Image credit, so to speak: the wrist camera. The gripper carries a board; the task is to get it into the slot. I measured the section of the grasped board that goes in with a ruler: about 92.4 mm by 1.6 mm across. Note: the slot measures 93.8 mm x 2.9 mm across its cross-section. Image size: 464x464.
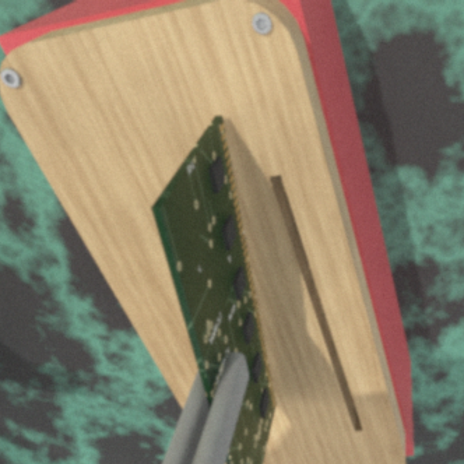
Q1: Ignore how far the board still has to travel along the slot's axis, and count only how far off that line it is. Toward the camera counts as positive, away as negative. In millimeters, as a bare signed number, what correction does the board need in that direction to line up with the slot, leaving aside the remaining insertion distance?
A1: -9
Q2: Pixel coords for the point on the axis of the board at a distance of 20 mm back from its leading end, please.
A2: x=235, y=332
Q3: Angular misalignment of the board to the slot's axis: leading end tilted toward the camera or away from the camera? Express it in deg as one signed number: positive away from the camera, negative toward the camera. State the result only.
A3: 0
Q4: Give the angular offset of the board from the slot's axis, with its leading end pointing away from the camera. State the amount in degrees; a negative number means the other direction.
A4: 0
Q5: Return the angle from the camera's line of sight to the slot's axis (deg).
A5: 39 degrees
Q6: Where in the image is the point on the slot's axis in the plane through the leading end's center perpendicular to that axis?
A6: x=323, y=330
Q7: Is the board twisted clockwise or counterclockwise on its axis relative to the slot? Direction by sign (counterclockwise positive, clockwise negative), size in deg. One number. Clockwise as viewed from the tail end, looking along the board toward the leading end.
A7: -10
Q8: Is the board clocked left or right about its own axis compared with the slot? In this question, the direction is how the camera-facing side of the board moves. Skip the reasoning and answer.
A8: Right
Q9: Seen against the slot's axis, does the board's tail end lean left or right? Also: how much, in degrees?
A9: 0 degrees
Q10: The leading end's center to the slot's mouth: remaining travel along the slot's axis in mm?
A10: 2 mm
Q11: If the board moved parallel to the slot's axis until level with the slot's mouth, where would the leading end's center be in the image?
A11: x=253, y=281
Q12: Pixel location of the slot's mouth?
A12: x=324, y=325
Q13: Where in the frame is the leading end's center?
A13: x=251, y=286
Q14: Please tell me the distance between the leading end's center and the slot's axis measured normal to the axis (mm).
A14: 24 mm
